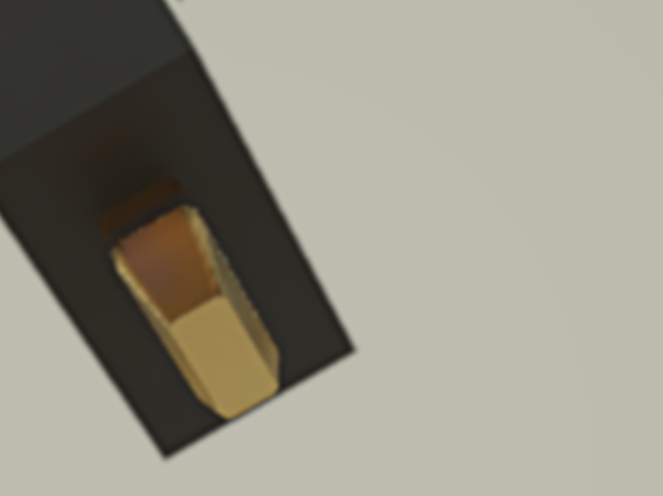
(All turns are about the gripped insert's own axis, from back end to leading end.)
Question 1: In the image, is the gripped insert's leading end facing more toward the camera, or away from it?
toward
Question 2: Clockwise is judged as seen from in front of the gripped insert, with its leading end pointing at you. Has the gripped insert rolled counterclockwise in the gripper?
no
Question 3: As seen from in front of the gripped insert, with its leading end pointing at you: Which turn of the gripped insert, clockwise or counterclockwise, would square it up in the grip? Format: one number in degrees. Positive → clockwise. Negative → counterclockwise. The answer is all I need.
-18
